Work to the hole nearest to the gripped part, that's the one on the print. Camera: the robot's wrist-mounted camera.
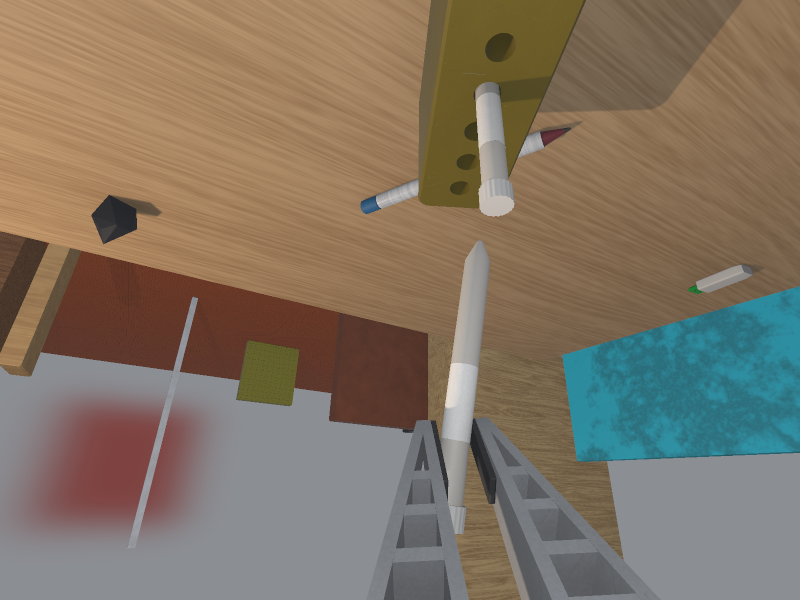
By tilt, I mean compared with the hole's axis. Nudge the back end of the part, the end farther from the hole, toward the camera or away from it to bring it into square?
Toward the camera
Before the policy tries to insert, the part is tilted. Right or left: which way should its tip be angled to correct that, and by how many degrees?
Left, 9.3 degrees
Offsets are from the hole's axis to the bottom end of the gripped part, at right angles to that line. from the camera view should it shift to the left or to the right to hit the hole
to the right
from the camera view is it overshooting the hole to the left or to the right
to the left
